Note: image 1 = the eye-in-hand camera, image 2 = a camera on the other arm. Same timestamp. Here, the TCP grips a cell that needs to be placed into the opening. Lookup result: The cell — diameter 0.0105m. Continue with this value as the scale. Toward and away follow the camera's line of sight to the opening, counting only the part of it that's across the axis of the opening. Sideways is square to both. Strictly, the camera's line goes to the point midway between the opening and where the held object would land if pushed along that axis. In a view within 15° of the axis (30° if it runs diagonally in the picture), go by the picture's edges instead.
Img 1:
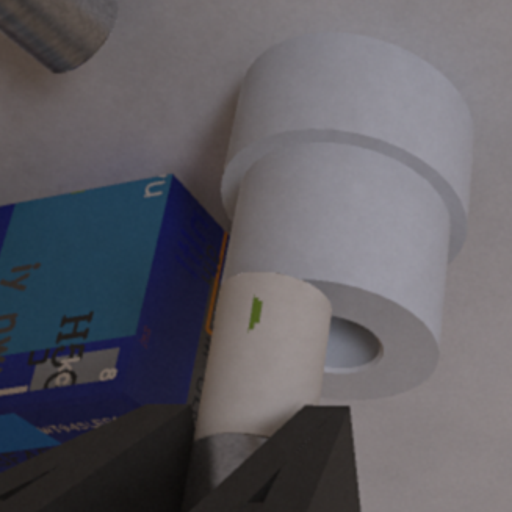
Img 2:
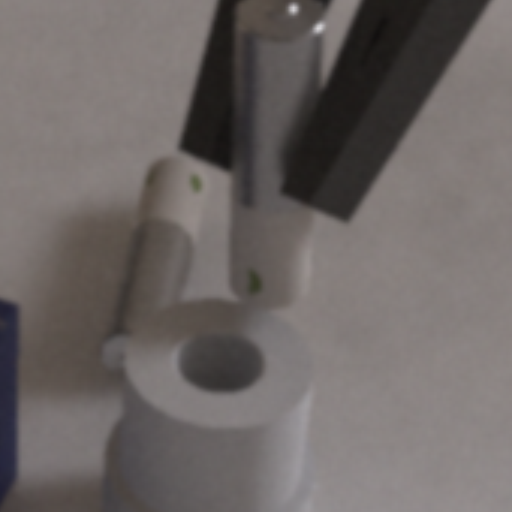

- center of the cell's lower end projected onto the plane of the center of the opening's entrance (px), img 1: [281, 271]

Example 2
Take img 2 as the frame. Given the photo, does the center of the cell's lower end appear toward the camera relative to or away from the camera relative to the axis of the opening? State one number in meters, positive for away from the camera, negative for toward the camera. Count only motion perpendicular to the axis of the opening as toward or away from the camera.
0.0124

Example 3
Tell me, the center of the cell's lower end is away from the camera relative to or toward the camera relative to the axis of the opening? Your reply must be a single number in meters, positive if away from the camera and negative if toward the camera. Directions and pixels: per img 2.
0.0124
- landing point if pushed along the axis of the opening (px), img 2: [266, 302]
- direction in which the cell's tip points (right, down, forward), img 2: [0.06, 0.75, 0.66]
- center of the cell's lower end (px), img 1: [277, 298]
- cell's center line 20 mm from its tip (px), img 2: [273, 168]
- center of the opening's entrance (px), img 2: [219, 361]
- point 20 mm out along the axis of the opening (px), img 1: [306, 508]

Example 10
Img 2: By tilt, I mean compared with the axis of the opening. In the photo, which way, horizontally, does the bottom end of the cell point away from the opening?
Right

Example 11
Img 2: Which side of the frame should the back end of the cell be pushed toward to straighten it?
Right
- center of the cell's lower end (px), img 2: [268, 283]
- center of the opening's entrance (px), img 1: [329, 345]
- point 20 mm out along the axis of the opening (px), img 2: [230, 240]
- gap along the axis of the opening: 0.0032 m

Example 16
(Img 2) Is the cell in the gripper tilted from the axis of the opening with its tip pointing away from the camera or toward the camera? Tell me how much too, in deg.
away, 3.2 degrees

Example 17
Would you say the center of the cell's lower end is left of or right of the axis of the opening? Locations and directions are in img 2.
right
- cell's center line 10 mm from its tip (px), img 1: [263, 388]

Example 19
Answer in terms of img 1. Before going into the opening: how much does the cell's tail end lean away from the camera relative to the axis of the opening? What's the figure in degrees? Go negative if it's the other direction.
4.3

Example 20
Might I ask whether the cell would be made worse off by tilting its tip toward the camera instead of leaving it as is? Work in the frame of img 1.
Yes

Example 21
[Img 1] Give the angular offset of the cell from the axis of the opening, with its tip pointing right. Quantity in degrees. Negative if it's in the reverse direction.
-0.5
